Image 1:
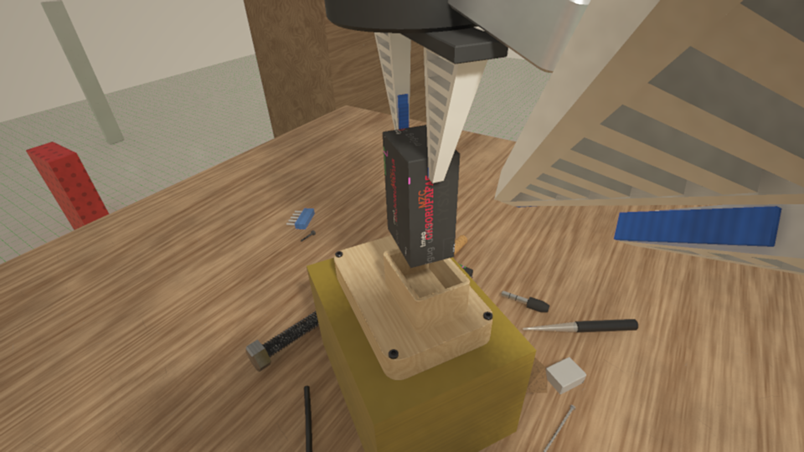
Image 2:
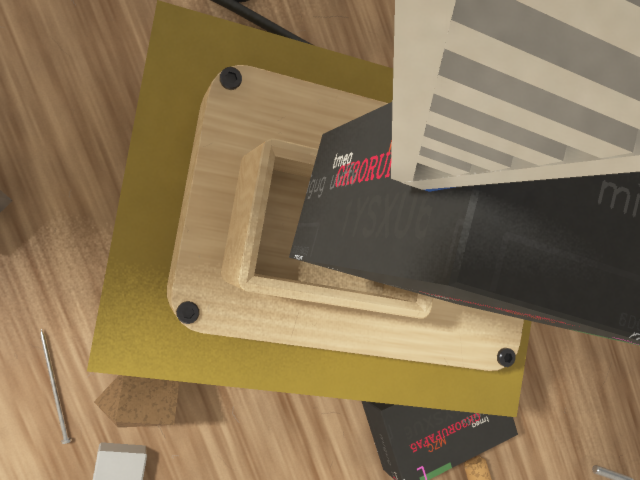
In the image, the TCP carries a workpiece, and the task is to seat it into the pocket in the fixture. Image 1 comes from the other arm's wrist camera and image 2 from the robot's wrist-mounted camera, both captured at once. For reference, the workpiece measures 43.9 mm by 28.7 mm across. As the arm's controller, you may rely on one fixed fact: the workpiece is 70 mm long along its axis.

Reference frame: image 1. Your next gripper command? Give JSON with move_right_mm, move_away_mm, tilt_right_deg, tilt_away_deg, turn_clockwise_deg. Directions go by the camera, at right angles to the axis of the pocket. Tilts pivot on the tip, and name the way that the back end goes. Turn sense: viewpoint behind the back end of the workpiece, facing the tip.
{"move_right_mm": 3.4, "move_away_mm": -0.9, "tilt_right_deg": 0, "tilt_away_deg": -1, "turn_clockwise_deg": -5}
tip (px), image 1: (419, 242)
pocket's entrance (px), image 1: (424, 266)
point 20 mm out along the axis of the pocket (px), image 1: (424, 242)
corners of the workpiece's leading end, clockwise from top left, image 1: (388, 229), (426, 221), (452, 257), (411, 268)
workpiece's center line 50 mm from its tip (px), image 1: (419, 173)
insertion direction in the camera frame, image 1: [0.03, 0.82, 0.58]
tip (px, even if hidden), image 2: (391, 222)
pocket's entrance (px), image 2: (351, 232)
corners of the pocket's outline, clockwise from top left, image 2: (277, 155), (438, 192), (419, 303), (255, 276)
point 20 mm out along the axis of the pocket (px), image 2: (381, 232)
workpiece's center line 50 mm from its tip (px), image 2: (526, 219)
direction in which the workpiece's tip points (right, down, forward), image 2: [-0.31, -0.02, 0.95]
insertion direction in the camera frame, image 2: [-0.30, -0.01, 0.95]
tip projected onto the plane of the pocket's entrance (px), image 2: (361, 223)
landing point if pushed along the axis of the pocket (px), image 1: (419, 265)
